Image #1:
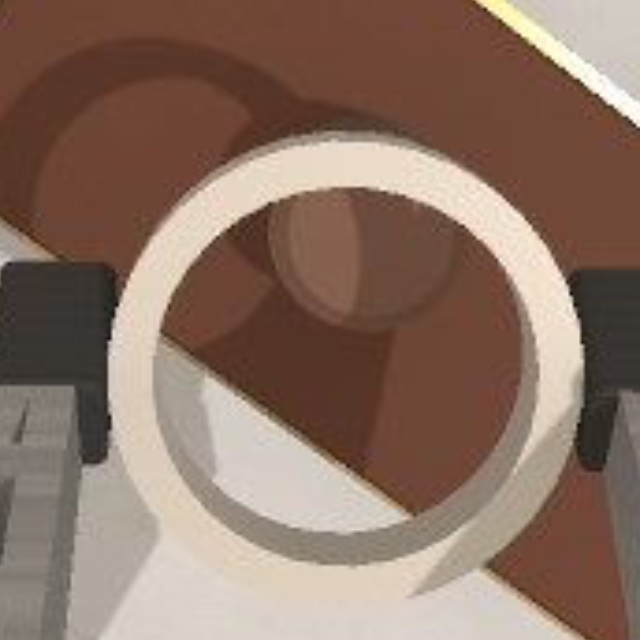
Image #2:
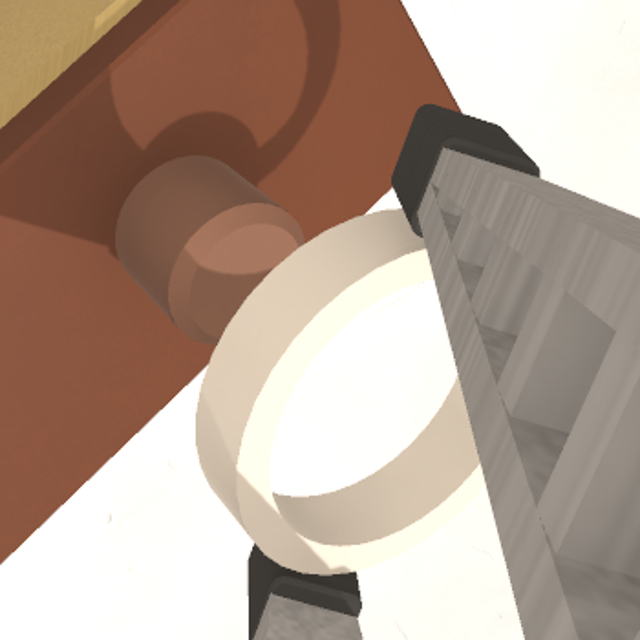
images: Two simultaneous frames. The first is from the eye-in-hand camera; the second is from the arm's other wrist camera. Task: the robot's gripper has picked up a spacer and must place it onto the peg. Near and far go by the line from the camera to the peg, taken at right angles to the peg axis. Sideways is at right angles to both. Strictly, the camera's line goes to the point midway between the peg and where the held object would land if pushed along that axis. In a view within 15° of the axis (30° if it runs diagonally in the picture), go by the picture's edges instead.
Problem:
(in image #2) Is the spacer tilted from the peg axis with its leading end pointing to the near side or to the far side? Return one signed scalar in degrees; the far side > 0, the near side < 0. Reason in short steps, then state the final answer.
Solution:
If it were straight, the spacer would be seen about 50° from end-on
It's seen about 50° from end-on
Its tail end leans 50 - 50 = 0°
So: 0

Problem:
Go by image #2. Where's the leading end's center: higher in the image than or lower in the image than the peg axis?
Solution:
higher

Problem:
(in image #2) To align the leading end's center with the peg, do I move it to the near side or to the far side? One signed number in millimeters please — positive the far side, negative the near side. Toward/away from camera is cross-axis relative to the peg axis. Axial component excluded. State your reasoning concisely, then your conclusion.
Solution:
Leading end at (354, 372), peg at (247, 282)
Gap along the axis ≈ 29.7 mm
Pushed straight on, it lands at (218, 250)
Its miss has a component of 42.8 px to the near side
Scale that way ≈ 5.83 px/mm
Offset = 42.8 / 5.83 = 7.3 mm
So: 7.3

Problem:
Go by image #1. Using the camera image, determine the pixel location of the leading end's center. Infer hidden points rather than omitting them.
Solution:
(341, 356)

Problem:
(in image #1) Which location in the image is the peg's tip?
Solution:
(370, 234)

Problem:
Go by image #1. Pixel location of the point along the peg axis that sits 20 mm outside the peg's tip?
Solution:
(384, 268)

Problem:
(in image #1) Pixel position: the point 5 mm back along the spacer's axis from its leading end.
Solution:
(343, 370)

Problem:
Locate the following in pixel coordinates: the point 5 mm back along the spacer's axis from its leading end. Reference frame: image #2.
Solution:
(382, 398)

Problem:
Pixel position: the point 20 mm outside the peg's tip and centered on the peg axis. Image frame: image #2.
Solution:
(333, 361)

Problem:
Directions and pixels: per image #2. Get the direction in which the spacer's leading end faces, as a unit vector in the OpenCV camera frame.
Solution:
[-0.50, -0.41, 0.77]

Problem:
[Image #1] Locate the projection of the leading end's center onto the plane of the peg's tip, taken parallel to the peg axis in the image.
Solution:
(328, 292)
